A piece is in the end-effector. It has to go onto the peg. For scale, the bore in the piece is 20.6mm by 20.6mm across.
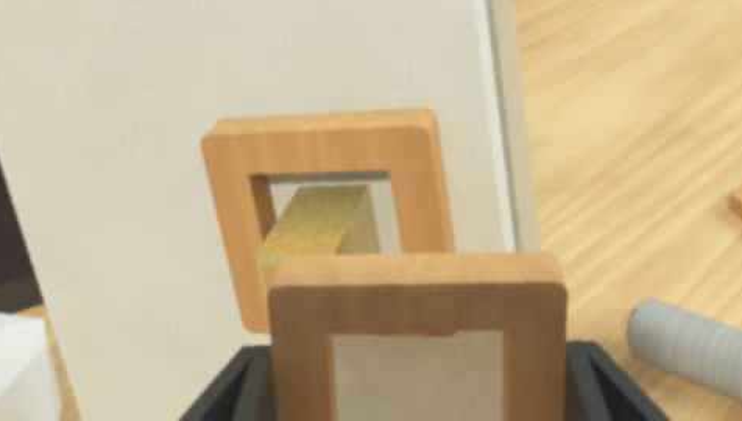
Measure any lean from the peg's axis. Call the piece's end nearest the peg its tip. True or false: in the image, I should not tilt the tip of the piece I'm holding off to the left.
True

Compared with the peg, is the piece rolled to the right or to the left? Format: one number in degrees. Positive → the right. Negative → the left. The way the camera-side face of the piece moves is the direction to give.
6.8

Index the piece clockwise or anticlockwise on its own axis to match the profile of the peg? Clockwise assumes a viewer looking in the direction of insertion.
anticlockwise

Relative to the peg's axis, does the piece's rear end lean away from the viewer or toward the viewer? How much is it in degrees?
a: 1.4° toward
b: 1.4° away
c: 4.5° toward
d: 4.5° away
c

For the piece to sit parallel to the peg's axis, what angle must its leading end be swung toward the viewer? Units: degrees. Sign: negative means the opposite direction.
4.5

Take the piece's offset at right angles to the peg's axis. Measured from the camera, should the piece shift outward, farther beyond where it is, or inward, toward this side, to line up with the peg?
Inward

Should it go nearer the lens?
Yes

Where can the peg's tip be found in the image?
(299, 294)

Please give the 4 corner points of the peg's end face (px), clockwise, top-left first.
(260, 264), (326, 263), (338, 324), (273, 323)

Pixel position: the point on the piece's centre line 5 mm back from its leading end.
(419, 398)

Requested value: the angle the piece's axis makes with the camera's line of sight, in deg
39.3°

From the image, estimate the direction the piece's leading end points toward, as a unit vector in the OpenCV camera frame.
[0.02, -0.33, 0.94]

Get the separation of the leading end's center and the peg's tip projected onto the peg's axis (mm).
4 mm

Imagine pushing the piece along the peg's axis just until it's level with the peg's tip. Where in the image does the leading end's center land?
(423, 351)
